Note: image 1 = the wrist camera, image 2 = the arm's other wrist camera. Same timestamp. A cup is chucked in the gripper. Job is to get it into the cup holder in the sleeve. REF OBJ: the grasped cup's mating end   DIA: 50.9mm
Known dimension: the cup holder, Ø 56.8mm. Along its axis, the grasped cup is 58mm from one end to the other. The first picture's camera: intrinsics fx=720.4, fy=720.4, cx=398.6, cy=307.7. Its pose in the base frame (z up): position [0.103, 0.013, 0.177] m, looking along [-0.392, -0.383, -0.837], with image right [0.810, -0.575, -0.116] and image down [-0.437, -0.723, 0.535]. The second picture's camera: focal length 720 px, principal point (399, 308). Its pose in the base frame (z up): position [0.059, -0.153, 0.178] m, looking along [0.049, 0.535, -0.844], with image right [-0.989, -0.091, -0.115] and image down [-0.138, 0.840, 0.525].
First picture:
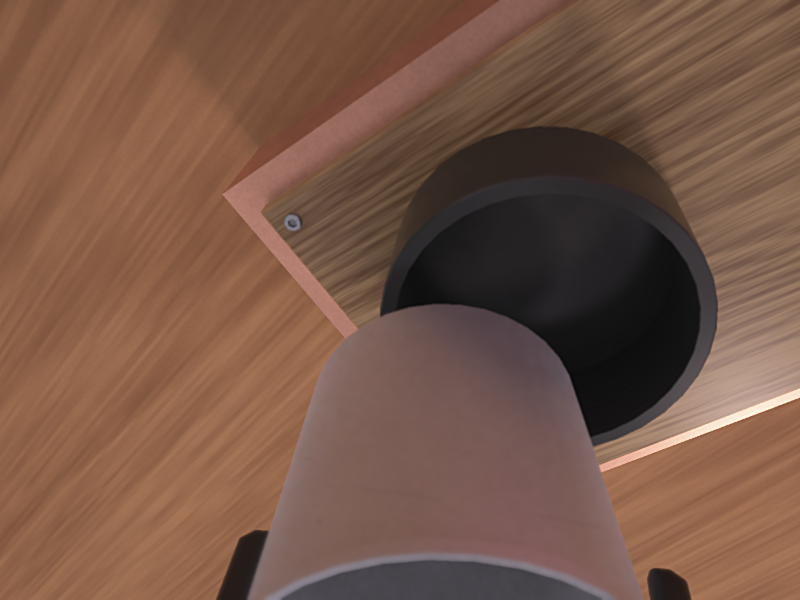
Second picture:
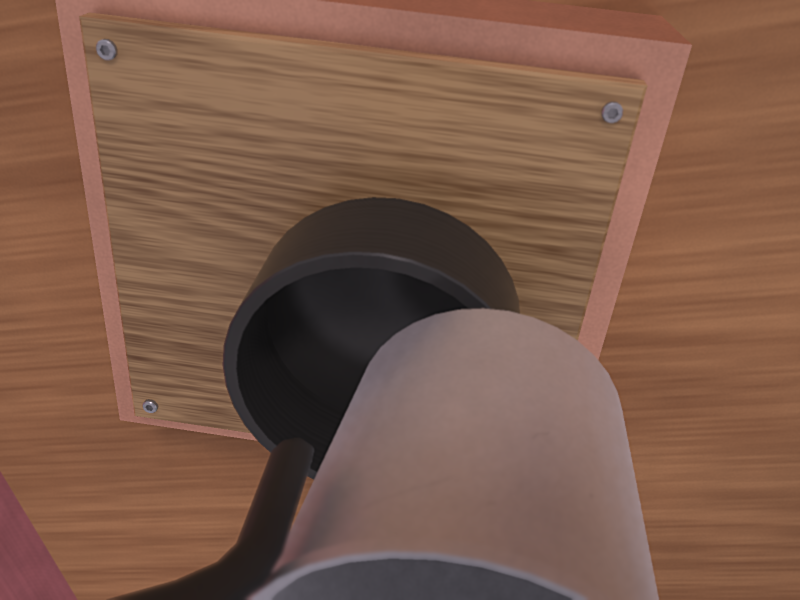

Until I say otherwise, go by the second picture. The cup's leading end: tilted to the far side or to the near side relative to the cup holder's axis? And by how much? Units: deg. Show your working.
If it were straight, the cup would be seen about 41° from end-on
It's seen about 39° from end-on
Its rear end leans 41 - 39 = 2° to the near side, so its leading end points to the far side
Final answer: Far side, 2°

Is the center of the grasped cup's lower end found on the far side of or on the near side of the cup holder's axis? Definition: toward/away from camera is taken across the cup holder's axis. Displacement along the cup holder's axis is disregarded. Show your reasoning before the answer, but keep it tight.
The second picture: leading end at (486, 421), cup holder at (370, 388)
The first picture: leading end at (442, 416), cup holder at (543, 332)
Let g be the gap along the axis, d the offset away from the second picture's camera, and s the offset to the right in the second picture
s ≈ 23.8 mm
In the second picture it looks 1.2 mm out along the axis: 0.63 g + 0.77 d - 0.1 s = 1.2
In the first picture it looks 14.8 mm out along the axis: 0.56 g - 0.74 d + 0.36 s = 14.8
Solving: g = 8.3 mm, d = -2.1 mm
Final answer: Near side

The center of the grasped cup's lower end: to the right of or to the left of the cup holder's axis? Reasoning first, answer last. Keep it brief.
Leading end at (486, 421), cup holder at (370, 388)
Gap along the axis ≈ 8.2 mm
Pushed straight in, it lands at (486, 395)
Its miss has a component of 116.3 px right
Scale that way ≈ 4.88 px/mm
Offset = 116.3 / 4.88 = 23.8 mm
Final answer: Right

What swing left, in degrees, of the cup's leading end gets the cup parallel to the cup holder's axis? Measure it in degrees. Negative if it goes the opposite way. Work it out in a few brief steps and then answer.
Leading end at (486, 421)
30 mm back along its center line: (470, 542)
If it were straight, that would be at (483, 546)
The difference has a component of 13.9 px left
At about 6.34 px/mm, that's 13.9 / 6.34 = 2.2 mm
Its rear end leans asin(2.2 / 30) = 4° that way, so its leading end points right
Final answer: +4

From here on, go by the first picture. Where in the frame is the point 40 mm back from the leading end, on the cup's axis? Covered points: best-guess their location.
(443, 590)

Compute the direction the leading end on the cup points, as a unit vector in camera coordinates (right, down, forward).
[0.05, -0.51, 0.86]

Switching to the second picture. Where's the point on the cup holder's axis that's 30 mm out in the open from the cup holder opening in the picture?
(344, 495)

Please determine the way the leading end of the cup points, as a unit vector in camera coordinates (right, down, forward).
[0.19, -0.50, 0.84]

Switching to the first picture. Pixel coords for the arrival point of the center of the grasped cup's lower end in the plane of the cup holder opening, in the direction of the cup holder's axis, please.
(445, 390)
